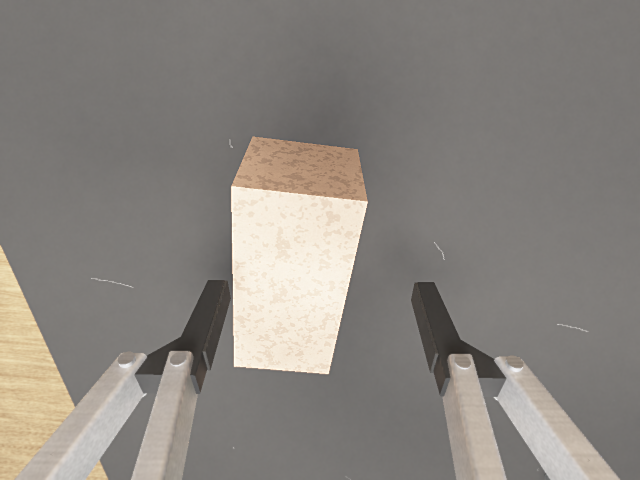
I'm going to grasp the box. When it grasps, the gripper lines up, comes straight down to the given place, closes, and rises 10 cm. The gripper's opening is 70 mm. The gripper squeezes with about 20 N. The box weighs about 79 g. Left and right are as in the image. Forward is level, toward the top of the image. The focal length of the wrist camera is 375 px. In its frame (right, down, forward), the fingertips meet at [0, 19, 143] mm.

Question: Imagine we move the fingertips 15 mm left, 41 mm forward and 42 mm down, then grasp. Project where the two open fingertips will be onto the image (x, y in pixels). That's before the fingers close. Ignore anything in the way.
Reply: [200, 145] and [371, 147]

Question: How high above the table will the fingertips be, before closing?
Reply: 34 mm

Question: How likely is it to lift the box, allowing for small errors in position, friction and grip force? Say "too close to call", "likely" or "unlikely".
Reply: unlikely

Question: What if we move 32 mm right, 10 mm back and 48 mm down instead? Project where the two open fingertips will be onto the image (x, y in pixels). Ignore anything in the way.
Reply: [314, 239] and [454, 240]

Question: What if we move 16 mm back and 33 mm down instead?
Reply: [249, 266] and [395, 268]
